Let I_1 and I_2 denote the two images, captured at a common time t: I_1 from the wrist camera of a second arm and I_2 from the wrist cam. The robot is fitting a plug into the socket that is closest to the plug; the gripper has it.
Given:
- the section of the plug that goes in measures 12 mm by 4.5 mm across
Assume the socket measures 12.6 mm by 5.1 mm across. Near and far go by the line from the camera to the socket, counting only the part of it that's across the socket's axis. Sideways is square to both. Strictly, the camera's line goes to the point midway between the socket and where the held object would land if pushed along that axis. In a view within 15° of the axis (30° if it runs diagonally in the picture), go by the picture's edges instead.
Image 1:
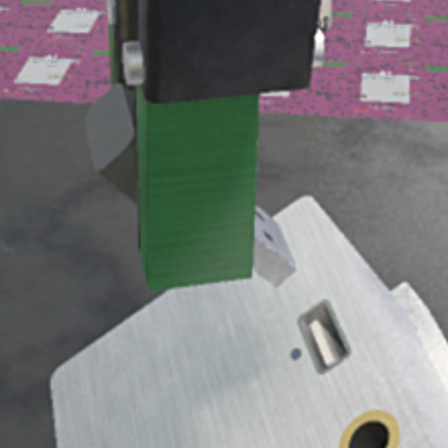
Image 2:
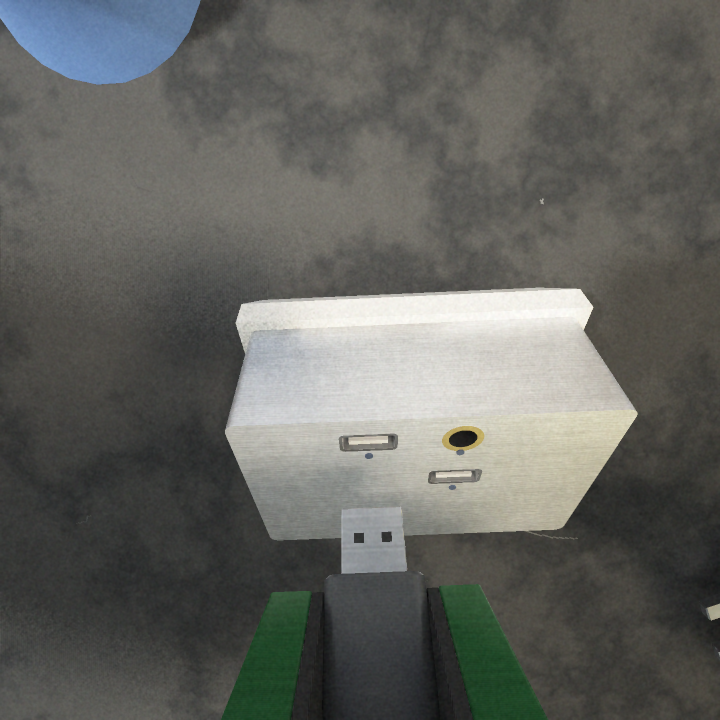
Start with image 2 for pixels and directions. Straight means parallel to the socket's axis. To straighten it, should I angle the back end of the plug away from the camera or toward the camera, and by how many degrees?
Toward the camera, 9 degrees

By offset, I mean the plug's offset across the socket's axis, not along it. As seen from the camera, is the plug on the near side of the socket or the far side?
near
